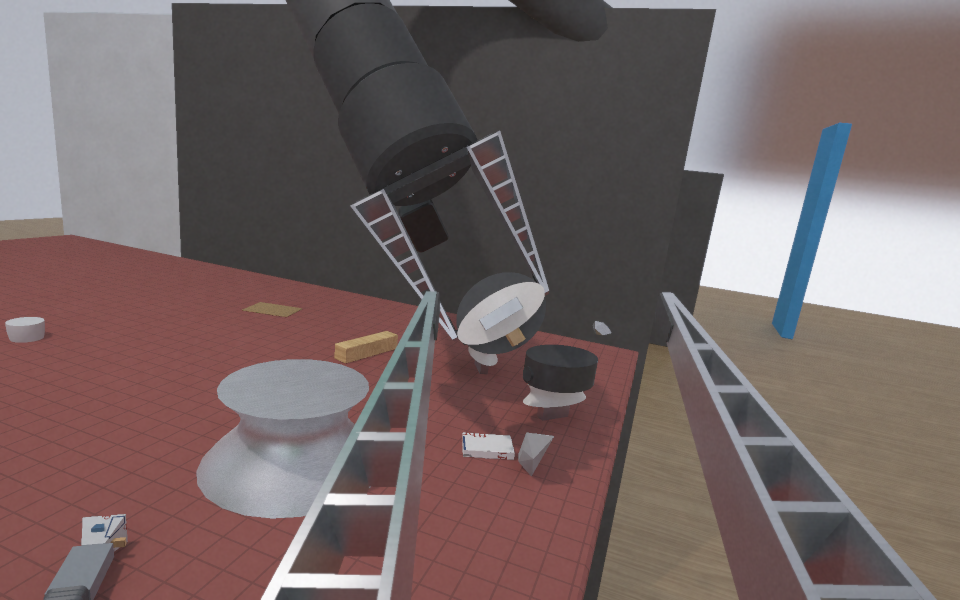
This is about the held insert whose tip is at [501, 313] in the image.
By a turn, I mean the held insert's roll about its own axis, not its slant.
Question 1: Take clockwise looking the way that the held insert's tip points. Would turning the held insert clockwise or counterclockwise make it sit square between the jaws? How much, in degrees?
counterclockwise, 5°
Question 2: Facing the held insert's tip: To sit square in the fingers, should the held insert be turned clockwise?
yes
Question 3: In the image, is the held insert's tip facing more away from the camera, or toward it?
toward
